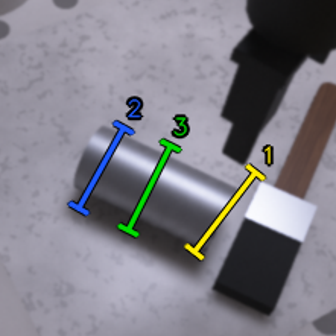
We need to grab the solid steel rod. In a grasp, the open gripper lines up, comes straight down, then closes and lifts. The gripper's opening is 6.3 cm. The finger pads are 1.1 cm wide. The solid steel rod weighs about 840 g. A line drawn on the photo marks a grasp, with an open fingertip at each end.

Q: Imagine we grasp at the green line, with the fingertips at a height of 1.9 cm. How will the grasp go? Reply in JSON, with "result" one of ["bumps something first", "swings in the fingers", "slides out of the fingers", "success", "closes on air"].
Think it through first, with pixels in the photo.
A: Open fingertips: [128, 230] and [170, 145]
Way in: clear.
The fingers overlap it by 2.1 cm from their tips.
Width at the pads: 4.0 cm
Once gripped, the pads press on it head-on.
Weight: about 840 g
Center of mass: [154, 187], 0.2 cm horizontally from the middle of where it's gripped
The pads can hold that.
Answer: {"result": "success"}
